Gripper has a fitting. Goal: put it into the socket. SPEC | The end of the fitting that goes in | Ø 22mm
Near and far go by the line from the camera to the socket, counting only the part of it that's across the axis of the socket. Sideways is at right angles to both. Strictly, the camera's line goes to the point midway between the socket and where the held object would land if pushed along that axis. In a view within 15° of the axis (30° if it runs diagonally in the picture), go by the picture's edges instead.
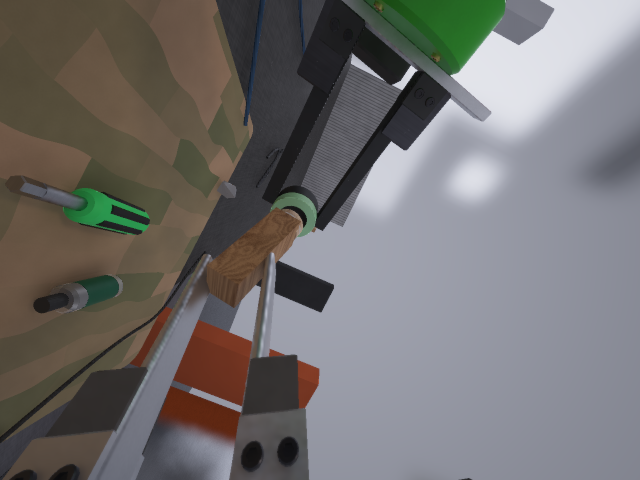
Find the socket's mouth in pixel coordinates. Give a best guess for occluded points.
(292, 218)
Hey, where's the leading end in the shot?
(289, 222)
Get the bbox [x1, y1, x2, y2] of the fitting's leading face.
[277, 209, 302, 234]
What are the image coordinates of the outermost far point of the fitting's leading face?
(286, 232)
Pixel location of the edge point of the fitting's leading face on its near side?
(293, 211)
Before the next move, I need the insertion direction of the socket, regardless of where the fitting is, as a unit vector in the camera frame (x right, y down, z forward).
[0.09, -0.60, 0.80]
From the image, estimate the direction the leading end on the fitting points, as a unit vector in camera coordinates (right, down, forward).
[0.38, -0.52, 0.76]
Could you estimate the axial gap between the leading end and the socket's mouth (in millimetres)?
16.5 mm
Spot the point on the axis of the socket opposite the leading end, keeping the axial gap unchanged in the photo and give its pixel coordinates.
(288, 230)
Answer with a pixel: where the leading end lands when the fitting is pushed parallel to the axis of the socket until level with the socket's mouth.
(294, 211)
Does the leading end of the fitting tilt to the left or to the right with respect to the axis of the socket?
Right
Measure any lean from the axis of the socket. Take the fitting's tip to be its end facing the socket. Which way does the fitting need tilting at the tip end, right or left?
Left
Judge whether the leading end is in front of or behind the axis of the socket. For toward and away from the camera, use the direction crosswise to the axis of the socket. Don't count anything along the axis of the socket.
In front
